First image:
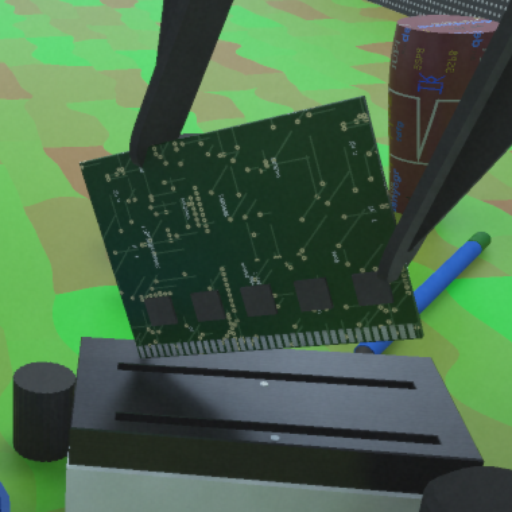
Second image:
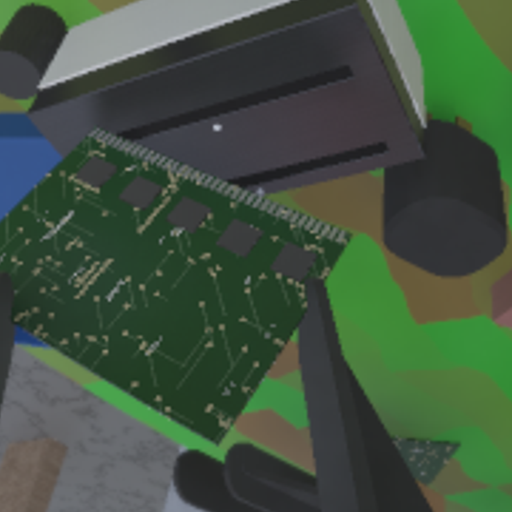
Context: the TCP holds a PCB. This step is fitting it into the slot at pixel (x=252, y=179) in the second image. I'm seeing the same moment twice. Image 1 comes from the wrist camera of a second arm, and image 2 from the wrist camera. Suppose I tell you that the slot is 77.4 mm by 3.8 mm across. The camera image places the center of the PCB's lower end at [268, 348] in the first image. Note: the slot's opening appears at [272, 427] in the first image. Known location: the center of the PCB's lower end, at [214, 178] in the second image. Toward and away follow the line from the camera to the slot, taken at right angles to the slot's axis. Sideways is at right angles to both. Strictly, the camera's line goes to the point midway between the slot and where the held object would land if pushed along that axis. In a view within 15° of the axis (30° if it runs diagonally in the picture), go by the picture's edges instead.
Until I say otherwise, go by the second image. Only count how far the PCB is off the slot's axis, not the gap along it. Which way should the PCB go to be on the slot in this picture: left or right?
right

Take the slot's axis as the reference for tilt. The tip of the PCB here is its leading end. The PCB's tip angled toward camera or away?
toward

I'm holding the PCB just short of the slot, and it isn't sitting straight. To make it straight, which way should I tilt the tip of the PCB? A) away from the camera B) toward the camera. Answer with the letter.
A

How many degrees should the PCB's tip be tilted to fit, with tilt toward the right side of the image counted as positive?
-21°

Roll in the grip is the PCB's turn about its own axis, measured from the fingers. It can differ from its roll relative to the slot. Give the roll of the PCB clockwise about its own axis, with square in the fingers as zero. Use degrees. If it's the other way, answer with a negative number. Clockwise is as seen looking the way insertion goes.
-7

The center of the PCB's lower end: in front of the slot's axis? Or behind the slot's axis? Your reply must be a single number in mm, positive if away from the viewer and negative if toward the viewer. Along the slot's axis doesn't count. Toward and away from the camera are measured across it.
-12.7

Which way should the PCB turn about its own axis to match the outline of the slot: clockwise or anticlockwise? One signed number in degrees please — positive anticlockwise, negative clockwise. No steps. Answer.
26

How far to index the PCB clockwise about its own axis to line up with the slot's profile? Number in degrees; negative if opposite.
-26
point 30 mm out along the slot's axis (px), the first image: [287, 321]
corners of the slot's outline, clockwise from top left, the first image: [115, 411], [437, 435], [441, 444], [115, 419]
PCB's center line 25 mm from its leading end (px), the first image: [243, 259]
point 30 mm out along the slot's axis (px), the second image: [235, 267]
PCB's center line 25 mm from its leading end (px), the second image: [157, 247]
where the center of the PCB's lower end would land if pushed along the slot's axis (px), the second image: [223, 140]
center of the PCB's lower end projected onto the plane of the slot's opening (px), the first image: [262, 393]

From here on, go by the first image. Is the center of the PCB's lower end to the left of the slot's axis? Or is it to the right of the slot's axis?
left
